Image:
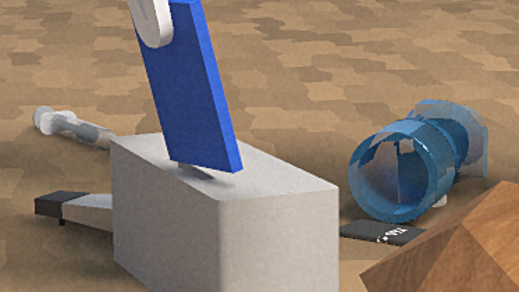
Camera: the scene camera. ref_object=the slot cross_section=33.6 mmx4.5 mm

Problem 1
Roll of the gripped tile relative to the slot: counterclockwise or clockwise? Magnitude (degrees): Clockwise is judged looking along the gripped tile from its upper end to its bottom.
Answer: counterclockwise, 12.5°
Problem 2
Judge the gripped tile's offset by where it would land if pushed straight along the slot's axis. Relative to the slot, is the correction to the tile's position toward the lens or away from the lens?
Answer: Away from the lens
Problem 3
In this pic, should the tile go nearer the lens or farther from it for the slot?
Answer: Farther
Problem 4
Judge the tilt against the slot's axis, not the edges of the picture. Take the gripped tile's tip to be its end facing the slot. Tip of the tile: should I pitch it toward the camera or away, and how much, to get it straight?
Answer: Toward, 4.7°
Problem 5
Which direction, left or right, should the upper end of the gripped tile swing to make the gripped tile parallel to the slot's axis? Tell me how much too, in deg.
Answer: right, 12.6°
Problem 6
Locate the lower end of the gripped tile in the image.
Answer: [205, 164]
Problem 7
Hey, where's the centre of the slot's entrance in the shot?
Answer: [189, 168]
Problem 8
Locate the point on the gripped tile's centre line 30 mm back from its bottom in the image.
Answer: [178, 61]
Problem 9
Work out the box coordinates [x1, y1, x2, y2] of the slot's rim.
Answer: [163, 156, 217, 179]
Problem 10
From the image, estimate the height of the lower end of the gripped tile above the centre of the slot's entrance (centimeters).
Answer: 0.4 cm
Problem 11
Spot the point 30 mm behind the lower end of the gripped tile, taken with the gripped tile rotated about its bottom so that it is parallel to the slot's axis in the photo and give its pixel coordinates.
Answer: [202, 56]
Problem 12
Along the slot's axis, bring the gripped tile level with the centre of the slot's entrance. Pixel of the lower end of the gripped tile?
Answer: [206, 179]
